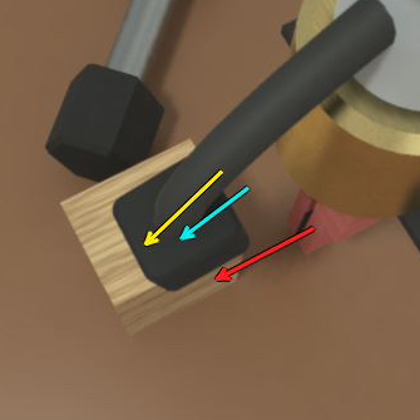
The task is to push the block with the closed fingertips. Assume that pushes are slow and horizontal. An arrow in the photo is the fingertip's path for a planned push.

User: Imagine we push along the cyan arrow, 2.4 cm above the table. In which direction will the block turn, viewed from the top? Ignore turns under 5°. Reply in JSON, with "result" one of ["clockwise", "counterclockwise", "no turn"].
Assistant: {"result": "no turn"}
